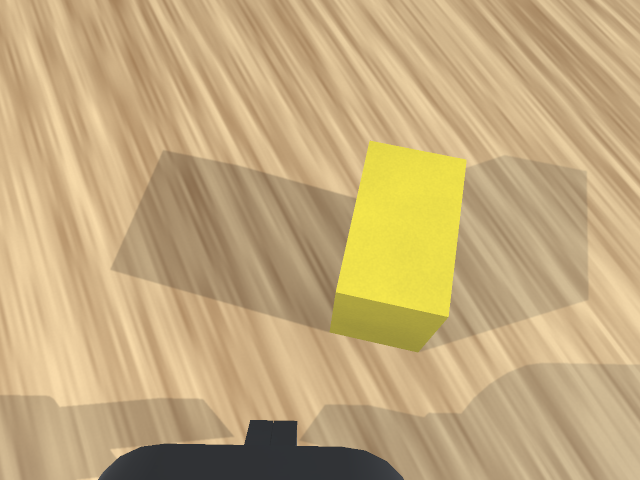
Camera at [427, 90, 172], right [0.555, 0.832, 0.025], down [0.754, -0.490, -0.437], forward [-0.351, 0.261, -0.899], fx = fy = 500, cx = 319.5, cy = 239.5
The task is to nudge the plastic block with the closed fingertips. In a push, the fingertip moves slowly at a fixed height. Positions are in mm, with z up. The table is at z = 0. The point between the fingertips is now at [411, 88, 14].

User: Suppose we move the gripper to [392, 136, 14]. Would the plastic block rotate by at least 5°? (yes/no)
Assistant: no

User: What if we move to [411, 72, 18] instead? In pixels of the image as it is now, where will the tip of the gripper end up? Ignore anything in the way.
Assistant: [222, 469]

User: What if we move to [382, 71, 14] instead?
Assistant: [176, 385]
